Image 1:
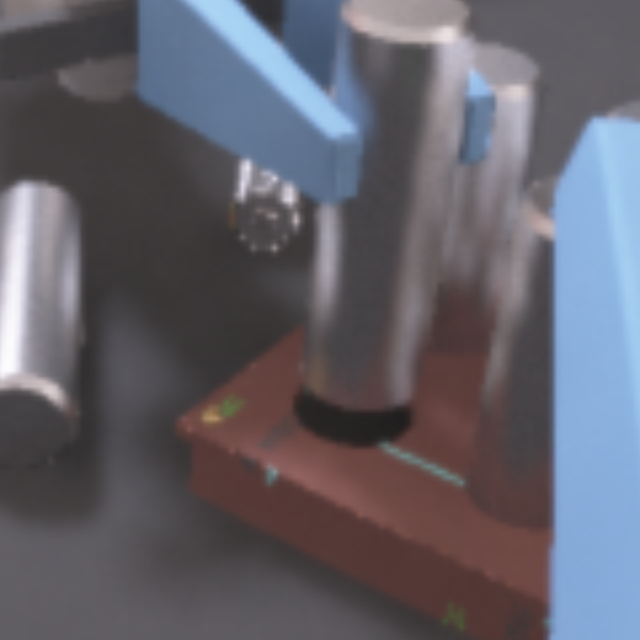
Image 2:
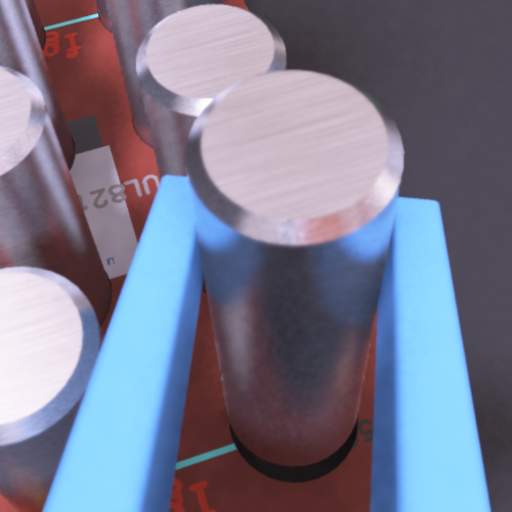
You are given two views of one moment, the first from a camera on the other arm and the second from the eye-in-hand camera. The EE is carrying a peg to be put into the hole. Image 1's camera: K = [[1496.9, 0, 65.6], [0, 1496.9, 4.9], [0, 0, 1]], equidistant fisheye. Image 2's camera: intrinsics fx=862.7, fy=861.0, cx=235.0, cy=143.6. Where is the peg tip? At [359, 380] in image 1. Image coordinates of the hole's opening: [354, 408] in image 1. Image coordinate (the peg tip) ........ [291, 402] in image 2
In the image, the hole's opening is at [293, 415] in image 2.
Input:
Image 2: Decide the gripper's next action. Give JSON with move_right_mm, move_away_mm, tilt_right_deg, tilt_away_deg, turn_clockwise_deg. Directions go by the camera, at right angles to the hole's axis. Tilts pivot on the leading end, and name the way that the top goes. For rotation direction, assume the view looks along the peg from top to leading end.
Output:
{"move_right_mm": 0.3, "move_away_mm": 0.0, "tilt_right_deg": 0, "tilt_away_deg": 0, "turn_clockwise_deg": 0}
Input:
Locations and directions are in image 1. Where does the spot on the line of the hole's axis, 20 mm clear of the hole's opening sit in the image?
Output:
[365, 332]
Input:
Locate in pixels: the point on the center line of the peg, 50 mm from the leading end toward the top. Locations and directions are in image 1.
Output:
[389, 173]
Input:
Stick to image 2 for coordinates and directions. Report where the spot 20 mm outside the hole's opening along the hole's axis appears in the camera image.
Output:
[293, 378]
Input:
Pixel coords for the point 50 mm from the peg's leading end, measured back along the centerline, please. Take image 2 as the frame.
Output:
[292, 282]
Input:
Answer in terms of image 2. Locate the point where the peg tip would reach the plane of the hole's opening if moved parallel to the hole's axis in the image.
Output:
[291, 415]
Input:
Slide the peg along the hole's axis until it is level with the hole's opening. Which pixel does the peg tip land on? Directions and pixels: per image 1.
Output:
[355, 408]
